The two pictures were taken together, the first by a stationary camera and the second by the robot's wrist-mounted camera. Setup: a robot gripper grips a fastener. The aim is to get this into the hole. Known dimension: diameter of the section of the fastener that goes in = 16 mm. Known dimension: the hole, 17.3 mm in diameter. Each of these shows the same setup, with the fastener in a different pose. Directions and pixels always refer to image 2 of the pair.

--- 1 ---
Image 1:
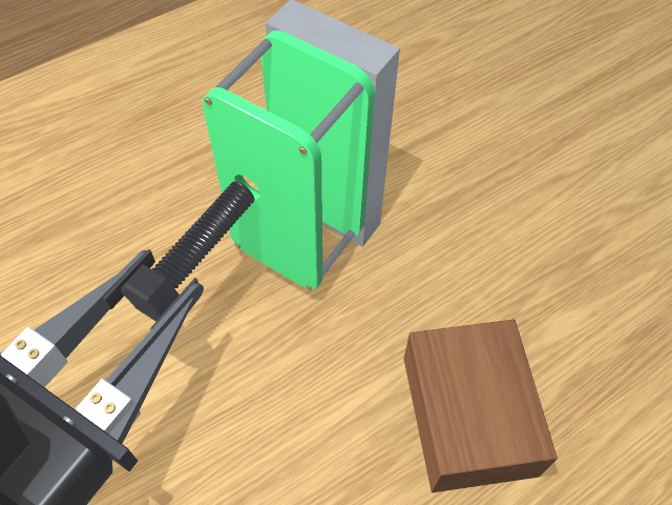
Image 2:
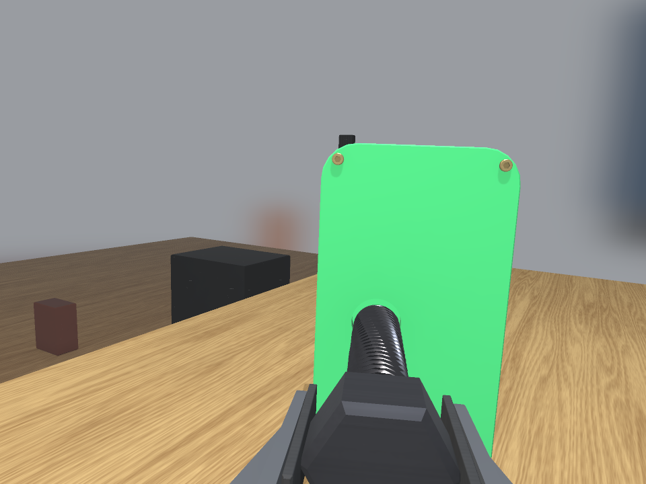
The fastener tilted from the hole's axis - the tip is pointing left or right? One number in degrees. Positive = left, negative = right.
0

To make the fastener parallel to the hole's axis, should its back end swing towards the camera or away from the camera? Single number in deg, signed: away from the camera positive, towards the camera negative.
0

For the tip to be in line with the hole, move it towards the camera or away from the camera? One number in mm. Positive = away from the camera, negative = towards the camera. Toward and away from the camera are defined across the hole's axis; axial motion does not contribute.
0.0

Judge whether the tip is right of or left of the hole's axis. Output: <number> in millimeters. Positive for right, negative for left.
0.0

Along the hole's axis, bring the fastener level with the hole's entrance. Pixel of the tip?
[376, 322]

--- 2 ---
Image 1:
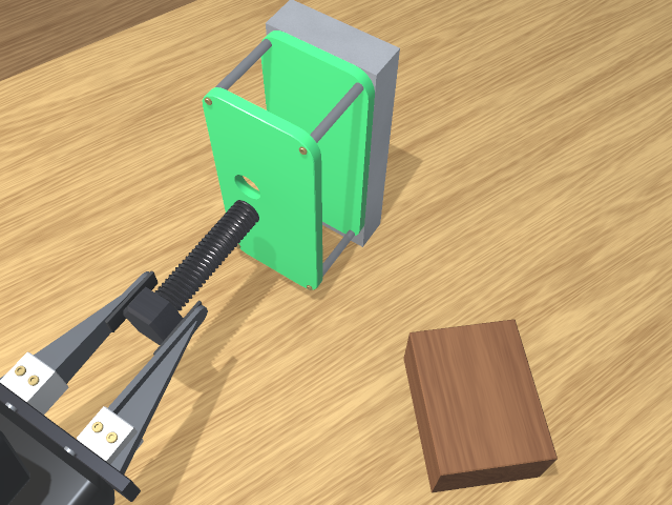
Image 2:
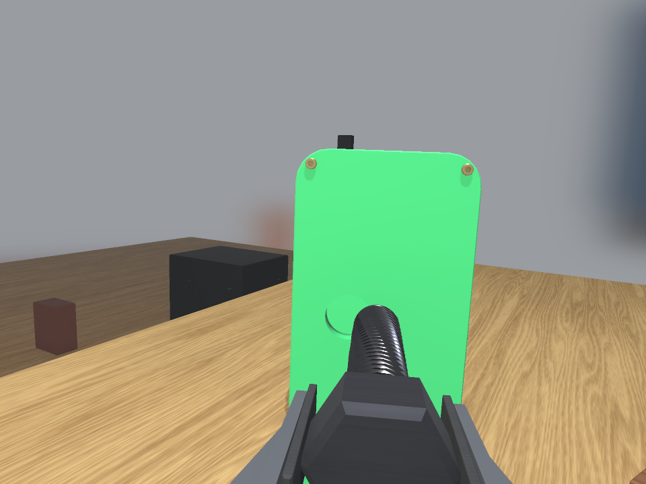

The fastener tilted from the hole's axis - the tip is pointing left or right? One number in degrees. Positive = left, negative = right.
0

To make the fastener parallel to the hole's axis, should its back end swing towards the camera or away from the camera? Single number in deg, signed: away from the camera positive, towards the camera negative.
0

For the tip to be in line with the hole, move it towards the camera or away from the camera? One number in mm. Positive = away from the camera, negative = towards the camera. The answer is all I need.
1.8

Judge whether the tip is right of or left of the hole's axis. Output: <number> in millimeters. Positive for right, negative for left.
10.1

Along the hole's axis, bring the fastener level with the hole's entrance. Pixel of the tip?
[375, 314]
